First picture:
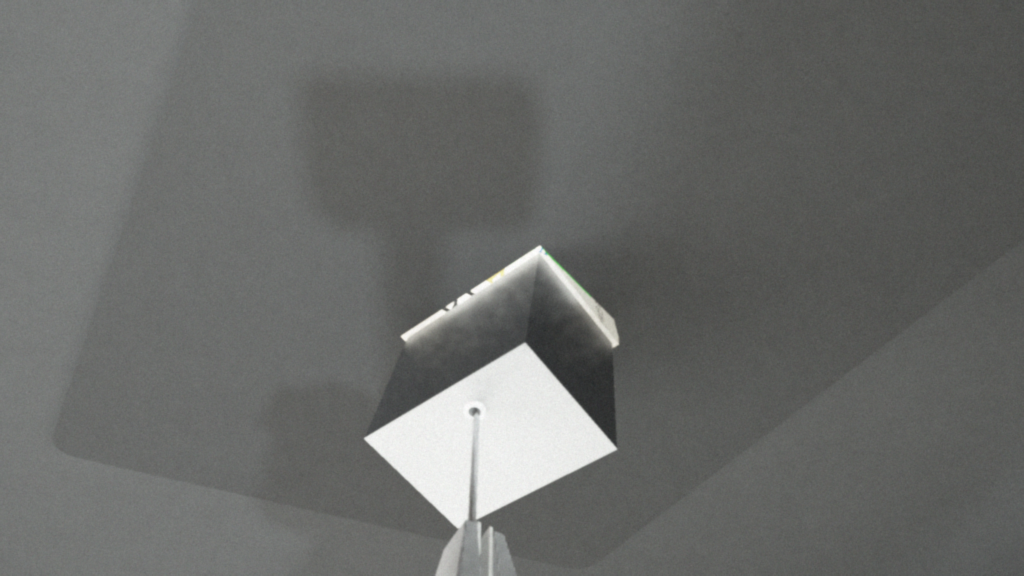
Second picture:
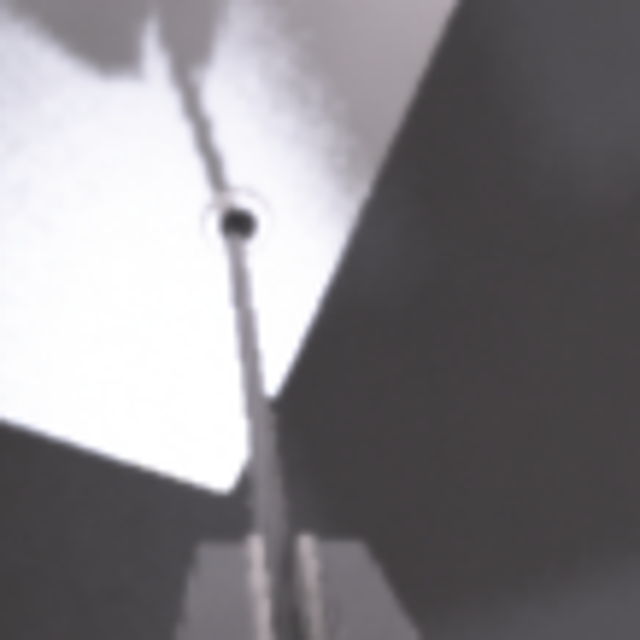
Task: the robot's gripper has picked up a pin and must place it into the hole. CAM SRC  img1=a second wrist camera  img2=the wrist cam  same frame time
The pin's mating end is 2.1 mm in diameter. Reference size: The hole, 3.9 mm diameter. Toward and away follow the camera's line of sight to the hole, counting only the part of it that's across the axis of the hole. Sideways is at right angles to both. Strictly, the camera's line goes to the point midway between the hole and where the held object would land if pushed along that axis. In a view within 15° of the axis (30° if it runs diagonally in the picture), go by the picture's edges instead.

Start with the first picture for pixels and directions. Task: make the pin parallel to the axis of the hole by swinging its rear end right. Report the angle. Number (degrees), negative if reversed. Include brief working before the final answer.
Leading end at (476, 412)
30 mm back along its center line: (473, 485)
If it were straight, that would be at (458, 490)
The difference has a component of 13.2 px right
At about 4.16 px/mm, that's 13.2 / 4.16 = 3.2 mm
Its rear end leans asin(3.2 / 30) = 6° that way, so its leading end points left
=> -6
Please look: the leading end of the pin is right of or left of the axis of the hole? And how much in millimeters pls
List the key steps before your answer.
Leading end at (476, 412), hole at (474, 412)
Gap along the axis ≈ 0.2 mm
Pushed straight in, it lands at (476, 411)
Its miss has a component of 1.9 px right
Scale that way ≈ 3.59 px/mm
Offset = 1.9 / 3.59 = 0.5 mm
=> 0.5 mm right
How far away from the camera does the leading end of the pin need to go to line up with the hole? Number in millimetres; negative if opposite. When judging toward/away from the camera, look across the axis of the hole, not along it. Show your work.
The first picture: leading end at (476, 412), hole at (474, 412)
The second picture: leading end at (234, 232), hole at (238, 226)
Let g be the gap along the axis, d the offset away from the first picture's camera, and s the offset to the right in the first picture
s ≈ 0.5 mm
In the first picture it looks -0.1 mm out along the axis: 0.64 g + 0.77 d = -0.1
In the second picture it looks 0.3 mm out along the axis: 0.33 g - 0.94 d - 0.08 s = 0.3
Solving: g = 0.2 mm, d = -0.3 mm
=> 0.3
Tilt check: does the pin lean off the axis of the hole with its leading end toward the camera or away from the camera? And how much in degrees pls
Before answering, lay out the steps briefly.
Leading end at (476, 412)
30 mm back along its center line: (473, 485)
If it were straight, that would be at (458, 490)
The difference has a component of 7.7 px toward the camera
At about 3.04 px/mm, that's 7.7 / 3.04 = 2.5 mm
Its rear end leans asin(2.5 / 30) = 5° that way, so its leading end points away from the camera
=> 5 deg away
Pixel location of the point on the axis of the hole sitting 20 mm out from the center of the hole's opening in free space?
(463, 462)
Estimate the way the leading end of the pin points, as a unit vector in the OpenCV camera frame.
[-0.03, -0.43, 0.90]
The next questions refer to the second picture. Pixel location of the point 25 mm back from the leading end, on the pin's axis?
(252, 376)
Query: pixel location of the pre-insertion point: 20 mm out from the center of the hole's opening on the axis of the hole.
(273, 308)
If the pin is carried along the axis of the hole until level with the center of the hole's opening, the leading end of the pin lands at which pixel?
(233, 231)
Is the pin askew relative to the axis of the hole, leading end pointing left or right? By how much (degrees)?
6 deg right
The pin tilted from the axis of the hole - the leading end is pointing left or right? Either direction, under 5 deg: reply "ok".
right
